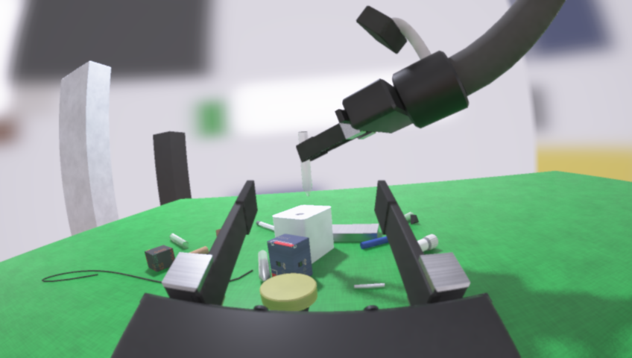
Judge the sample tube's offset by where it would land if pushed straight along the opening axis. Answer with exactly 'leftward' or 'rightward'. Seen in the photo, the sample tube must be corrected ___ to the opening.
leftward
